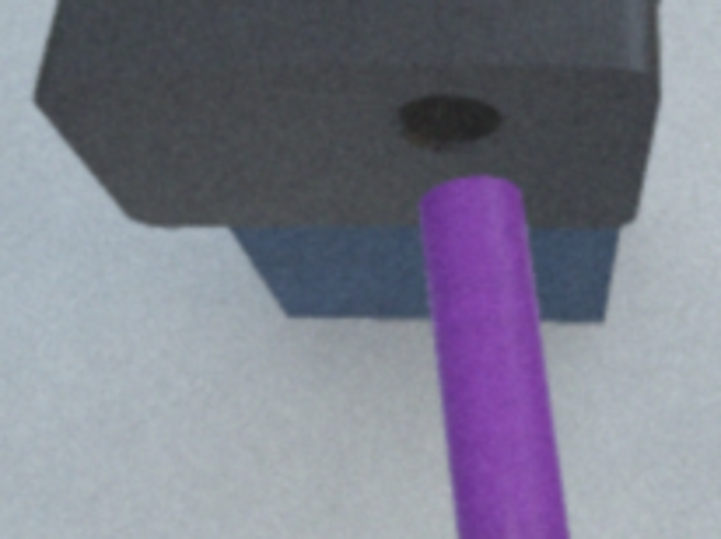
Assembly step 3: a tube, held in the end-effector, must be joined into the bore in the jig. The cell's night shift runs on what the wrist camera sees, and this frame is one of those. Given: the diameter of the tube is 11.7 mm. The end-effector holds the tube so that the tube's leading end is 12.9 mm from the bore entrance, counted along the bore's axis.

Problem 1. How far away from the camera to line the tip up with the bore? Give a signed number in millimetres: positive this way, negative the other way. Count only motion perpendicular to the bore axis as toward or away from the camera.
5
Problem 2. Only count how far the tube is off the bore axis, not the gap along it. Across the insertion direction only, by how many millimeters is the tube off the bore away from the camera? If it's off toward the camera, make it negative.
-5 mm
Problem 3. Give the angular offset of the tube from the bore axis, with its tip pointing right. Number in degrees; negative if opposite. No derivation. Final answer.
-9
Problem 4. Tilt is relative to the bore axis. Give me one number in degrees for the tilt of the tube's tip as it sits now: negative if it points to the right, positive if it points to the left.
+9°
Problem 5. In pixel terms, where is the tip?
(470, 201)
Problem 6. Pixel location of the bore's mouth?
(450, 125)
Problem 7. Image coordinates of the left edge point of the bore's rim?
(399, 123)
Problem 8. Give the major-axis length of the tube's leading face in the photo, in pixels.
103 px
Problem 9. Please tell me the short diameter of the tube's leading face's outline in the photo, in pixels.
45 px
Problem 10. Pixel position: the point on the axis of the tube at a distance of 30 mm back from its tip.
(503, 457)
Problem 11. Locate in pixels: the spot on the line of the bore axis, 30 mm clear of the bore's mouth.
(436, 357)
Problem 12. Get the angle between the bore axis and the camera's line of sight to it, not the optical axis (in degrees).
60 deg
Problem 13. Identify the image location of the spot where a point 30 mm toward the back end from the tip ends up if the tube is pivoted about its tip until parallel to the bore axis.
(457, 460)
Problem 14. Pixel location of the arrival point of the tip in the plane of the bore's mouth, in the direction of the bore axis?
(475, 104)
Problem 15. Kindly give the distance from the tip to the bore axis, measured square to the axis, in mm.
6 mm
